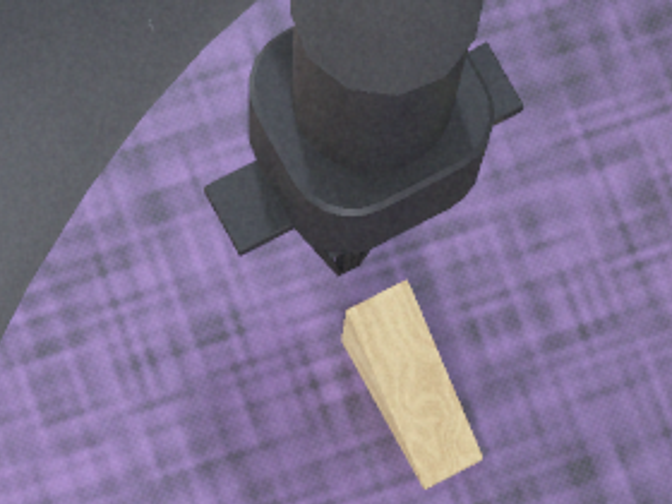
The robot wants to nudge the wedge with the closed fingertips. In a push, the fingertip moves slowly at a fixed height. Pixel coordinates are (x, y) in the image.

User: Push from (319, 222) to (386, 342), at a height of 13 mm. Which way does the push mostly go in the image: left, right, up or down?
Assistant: down

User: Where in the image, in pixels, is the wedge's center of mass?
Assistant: (402, 369)

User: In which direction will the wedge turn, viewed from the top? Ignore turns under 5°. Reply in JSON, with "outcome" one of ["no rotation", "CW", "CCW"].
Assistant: {"outcome": "no rotation"}
